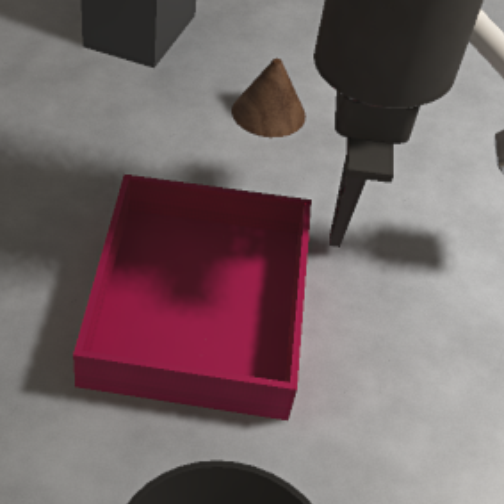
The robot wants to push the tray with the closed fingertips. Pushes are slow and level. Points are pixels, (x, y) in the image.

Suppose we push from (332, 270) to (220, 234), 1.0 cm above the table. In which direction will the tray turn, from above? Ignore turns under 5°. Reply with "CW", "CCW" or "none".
CCW
